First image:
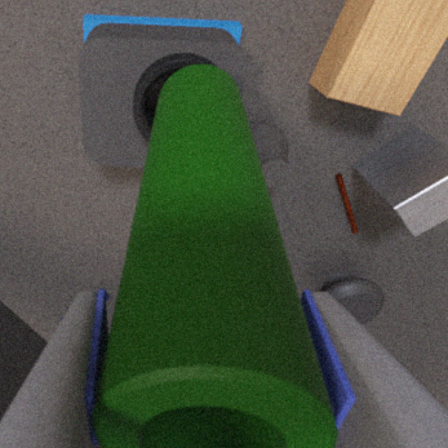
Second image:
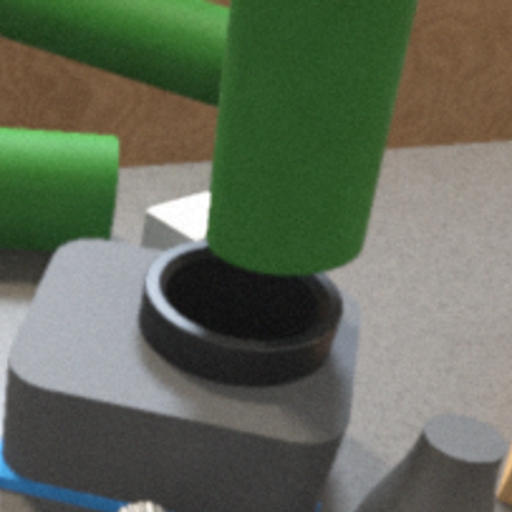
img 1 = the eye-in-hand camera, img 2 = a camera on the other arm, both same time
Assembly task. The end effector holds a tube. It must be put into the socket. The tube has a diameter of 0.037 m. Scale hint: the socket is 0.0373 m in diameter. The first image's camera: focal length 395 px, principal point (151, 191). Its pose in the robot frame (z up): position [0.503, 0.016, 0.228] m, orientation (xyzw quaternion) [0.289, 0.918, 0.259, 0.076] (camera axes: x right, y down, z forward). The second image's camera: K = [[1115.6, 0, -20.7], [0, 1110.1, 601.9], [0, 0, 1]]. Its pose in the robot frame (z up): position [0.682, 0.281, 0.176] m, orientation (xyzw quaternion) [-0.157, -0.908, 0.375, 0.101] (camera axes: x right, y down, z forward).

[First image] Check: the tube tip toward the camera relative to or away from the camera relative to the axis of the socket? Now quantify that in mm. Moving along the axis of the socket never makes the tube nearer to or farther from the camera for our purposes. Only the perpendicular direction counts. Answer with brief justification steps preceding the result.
The first image: tip at (199, 106), socket at (182, 110)
The second image: tip at (283, 236), socket at (243, 290)
Let g be the gap along the axis, d the offset away from the first image's camera, and s the offset to the right in the first image
s ≈ 7.8 mm
In the first image it looks -0.4 mm out along the axis: 0.41 g + 0.91 d - 0.04 s = -0.4
In the second image it looks 13.8 mm out along the axis: 0.86 g - 0.49 d + 0.15 s = 13.8
Solving: g = 11.6 mm, d = -5.3 mm
Answer: 5.3 mm toward
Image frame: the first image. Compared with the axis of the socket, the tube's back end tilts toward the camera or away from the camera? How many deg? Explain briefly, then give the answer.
If it were straight, the tube would be seen about 24° from end-on
It's seen about 21° from end-on
Its back end leans 24 - 21 = 3° toward the camera, so its tip points away from the camera
Answer: 3° toward
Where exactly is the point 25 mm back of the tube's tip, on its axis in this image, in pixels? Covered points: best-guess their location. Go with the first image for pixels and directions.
(200, 129)
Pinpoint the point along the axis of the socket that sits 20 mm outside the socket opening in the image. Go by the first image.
(186, 129)
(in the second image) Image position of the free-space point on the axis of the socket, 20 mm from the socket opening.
(263, 214)
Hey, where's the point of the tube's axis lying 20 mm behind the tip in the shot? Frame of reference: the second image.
(297, 153)
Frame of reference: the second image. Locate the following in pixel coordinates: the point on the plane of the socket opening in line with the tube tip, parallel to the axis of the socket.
(271, 279)
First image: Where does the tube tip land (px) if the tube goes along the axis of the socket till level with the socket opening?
(196, 96)
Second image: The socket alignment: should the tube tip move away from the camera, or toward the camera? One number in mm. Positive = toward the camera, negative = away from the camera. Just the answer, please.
7.4
